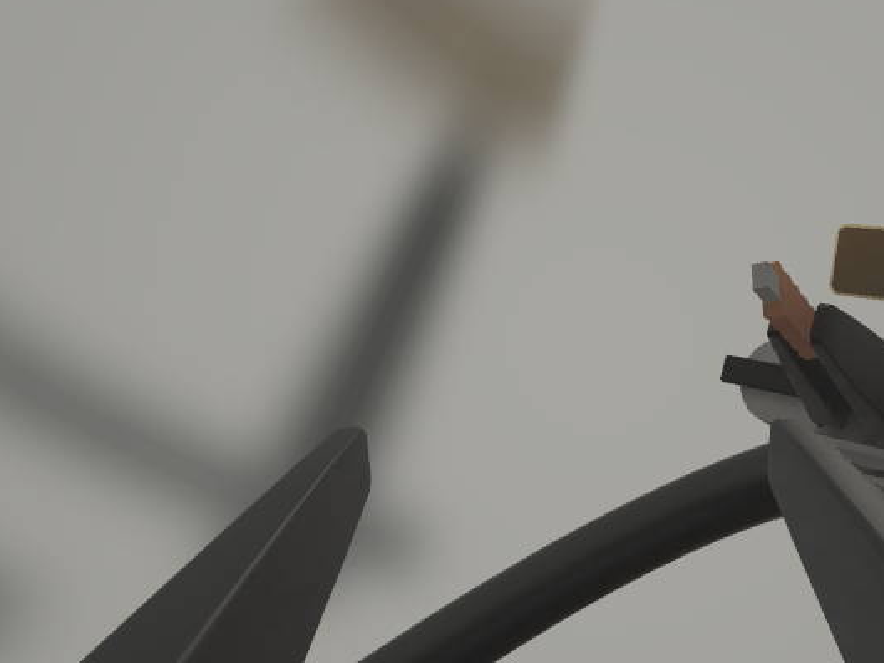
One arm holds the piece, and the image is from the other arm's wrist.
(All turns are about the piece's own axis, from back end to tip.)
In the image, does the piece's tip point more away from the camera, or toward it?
toward

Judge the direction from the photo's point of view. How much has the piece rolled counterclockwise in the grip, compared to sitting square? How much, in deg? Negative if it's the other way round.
19
